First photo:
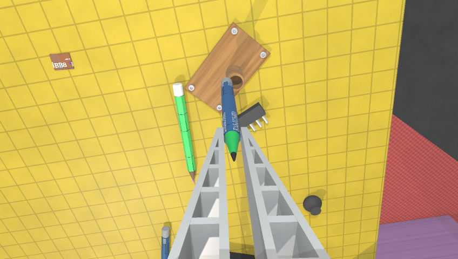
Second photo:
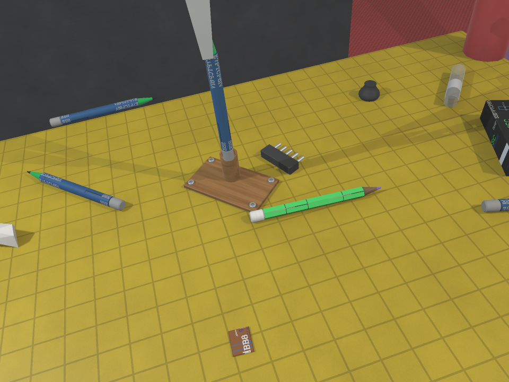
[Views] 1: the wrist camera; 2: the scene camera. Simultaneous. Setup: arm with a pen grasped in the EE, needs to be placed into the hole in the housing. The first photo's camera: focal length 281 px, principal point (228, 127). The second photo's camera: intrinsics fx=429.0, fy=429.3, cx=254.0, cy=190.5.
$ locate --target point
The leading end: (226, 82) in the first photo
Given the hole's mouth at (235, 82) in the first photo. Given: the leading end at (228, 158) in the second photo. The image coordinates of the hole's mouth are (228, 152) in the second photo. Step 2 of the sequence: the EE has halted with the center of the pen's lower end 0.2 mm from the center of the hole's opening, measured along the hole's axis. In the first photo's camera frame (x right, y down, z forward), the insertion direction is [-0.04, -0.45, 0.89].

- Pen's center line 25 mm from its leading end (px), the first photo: (227, 91)
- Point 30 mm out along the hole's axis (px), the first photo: (237, 93)
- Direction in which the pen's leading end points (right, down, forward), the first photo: [-0.04, -0.44, 0.90]
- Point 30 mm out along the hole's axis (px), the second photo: (223, 126)
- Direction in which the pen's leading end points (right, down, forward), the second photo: [0.09, 0.70, 0.71]
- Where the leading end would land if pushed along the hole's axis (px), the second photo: (228, 158)
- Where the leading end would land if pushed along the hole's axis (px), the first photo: (226, 82)

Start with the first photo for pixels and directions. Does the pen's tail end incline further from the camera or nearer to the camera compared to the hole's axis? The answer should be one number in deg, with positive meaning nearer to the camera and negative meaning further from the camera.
0

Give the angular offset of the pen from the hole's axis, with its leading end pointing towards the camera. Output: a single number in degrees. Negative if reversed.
0

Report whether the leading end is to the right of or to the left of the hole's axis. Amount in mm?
8.1 mm left

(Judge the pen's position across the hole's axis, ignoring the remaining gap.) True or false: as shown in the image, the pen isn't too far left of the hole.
False
